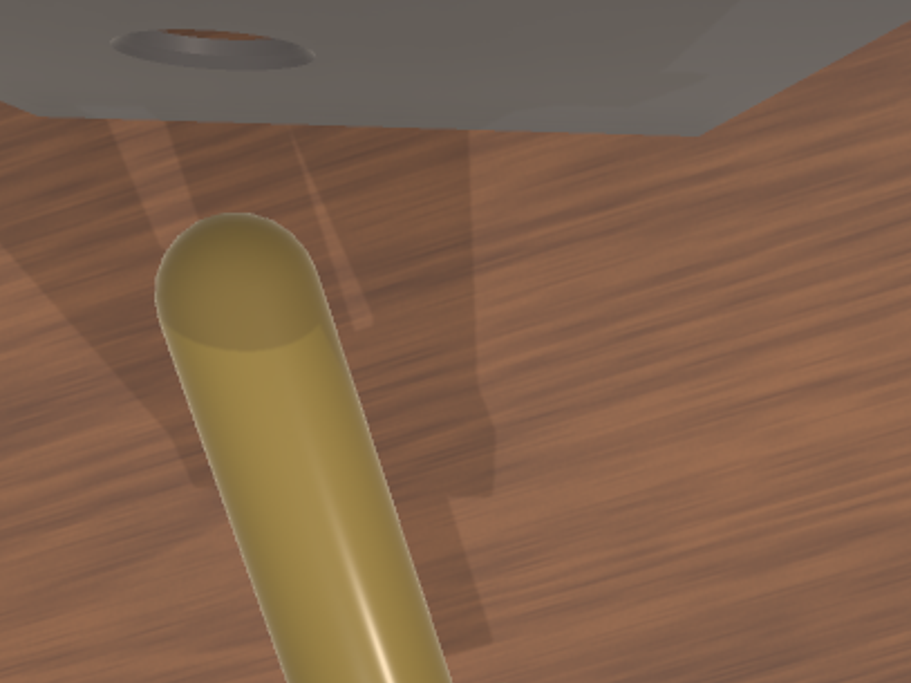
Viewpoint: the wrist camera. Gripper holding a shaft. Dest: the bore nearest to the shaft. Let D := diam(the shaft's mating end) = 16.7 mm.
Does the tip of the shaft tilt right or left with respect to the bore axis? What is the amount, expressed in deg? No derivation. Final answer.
Left, 19°
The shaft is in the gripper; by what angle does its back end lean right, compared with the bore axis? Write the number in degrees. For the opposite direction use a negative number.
+19
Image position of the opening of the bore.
(214, 51)
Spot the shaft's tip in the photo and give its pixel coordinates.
(211, 217)
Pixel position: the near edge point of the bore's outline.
(214, 33)
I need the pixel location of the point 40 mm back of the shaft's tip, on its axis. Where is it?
(337, 586)
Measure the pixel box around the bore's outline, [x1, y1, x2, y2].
[123, 32, 303, 68]
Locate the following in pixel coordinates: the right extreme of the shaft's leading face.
(227, 212)
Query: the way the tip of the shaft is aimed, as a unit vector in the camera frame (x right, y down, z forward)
[-0.30, -0.94, -0.15]
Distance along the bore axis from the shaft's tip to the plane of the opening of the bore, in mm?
16.0 mm
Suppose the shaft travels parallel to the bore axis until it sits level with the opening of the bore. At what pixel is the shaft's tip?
(212, 51)
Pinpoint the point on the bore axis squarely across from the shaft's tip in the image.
(213, 217)
